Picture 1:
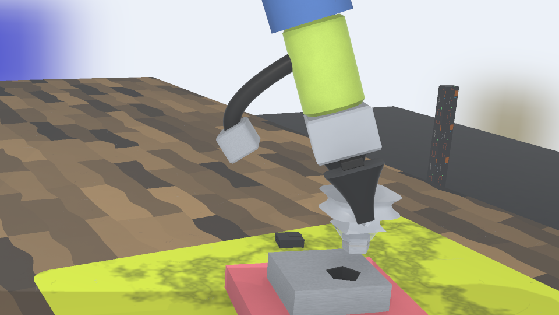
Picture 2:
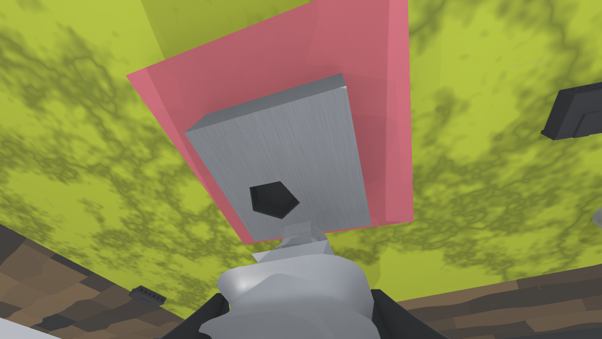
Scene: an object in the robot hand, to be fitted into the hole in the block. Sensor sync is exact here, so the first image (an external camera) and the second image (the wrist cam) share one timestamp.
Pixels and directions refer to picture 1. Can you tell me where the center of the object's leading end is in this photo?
(355, 249)
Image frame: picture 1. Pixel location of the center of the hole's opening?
(343, 273)
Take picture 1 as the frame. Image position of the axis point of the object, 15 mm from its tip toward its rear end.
(357, 232)
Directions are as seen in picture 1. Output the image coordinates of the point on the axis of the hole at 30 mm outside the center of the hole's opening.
(347, 237)
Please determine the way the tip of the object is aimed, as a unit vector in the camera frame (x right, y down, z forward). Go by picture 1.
[-0.04, 0.97, 0.23]
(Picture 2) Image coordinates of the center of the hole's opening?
(272, 200)
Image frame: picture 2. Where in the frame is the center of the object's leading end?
(303, 235)
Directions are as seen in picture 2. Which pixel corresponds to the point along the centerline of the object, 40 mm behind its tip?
(300, 326)
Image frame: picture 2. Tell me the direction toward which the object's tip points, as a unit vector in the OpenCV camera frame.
[0.05, -0.55, 0.83]
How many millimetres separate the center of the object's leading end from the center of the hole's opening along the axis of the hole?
13.4 mm
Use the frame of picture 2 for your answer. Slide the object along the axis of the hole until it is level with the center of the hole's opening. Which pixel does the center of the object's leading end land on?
(305, 215)
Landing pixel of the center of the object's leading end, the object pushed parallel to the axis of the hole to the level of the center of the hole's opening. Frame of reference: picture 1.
(354, 265)
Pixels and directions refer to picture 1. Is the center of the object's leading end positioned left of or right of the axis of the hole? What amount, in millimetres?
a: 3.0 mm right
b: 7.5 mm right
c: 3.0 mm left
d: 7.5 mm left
b
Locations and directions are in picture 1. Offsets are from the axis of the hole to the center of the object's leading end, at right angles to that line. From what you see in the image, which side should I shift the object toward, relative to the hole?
The left
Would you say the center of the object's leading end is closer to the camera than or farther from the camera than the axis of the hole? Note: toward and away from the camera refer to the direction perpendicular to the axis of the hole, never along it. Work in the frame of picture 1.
farther
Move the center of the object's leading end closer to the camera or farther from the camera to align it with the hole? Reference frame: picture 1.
closer
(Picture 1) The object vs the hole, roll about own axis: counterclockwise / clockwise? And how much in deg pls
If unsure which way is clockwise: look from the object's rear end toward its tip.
counterclockwise, 2.4°
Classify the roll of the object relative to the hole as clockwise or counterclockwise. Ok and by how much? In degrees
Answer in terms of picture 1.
counterclockwise, 2.4°
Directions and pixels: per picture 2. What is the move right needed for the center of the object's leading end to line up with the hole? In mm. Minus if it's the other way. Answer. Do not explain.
-18.8
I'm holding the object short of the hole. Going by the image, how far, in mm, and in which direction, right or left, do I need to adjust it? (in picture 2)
18.8 mm, left
